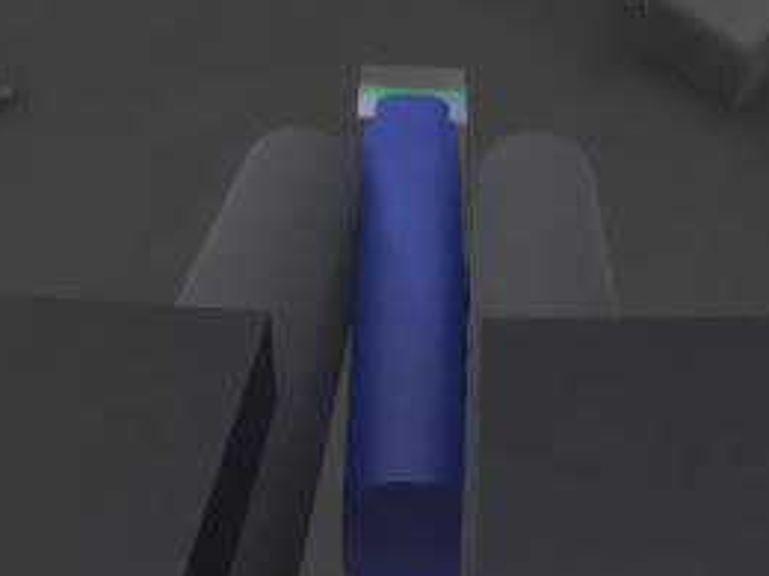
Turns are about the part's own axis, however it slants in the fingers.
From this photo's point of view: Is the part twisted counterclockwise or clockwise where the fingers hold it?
clockwise
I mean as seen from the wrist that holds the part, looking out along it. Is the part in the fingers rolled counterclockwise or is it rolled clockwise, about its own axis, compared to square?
clockwise
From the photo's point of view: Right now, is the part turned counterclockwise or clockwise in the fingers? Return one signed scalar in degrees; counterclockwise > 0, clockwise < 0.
-4
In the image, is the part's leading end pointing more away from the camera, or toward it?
away
